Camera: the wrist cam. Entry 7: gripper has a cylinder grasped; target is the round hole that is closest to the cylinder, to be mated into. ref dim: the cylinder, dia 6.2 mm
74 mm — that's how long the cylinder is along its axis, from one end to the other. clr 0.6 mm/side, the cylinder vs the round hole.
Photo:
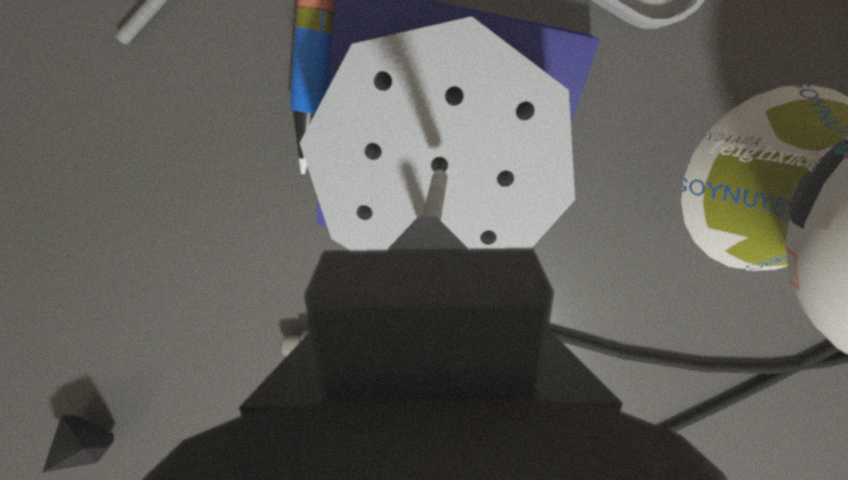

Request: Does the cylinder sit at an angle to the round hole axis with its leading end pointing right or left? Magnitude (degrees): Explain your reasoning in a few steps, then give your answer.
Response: Leading end at (439, 177)
30 mm back along its center line: (433, 211)
If it were straight, that would be at (436, 207)
The difference has a component of 3.2 px left
At about 3.08 px/mm, that's 3.2 / 3.08 = 1.0 mm
Its back end leans asin(1.0 / 30) = 2° that way, so its leading end points right
=> right, 2°
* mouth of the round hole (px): (439, 165)
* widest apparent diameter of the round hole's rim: 18 px
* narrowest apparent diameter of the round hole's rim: 17 px
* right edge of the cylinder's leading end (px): (447, 178)
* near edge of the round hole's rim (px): (440, 156)
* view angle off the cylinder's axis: 22°
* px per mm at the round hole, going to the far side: 2.3
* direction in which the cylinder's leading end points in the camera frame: [0.10, -0.49, 0.87]
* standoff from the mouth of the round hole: 14.7 mm
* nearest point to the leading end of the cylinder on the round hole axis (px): (438, 176)
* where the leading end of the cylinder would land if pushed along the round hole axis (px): (440, 166)
